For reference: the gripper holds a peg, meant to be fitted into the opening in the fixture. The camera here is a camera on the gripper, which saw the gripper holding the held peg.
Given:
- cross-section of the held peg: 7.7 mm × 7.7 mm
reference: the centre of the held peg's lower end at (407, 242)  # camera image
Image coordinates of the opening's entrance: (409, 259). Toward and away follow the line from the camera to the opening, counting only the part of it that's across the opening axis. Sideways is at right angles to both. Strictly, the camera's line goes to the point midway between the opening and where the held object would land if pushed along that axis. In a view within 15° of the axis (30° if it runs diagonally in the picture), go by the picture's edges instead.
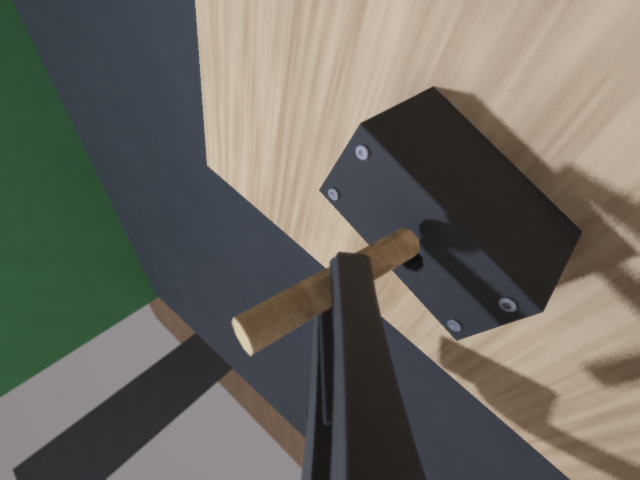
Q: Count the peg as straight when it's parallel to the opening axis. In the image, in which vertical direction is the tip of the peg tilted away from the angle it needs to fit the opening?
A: Down
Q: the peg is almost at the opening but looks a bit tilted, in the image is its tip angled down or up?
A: its tip is angled down.
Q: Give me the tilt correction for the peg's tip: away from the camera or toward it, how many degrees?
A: Away from the camera, 2°
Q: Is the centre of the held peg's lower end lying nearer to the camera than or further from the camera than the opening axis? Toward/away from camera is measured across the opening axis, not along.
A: nearer
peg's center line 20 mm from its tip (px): (351, 274)
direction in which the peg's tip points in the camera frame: [0.78, -0.37, 0.50]
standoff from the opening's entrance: 8.4 mm
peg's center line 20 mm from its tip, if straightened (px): (362, 285)
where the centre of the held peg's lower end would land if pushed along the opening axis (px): (423, 227)
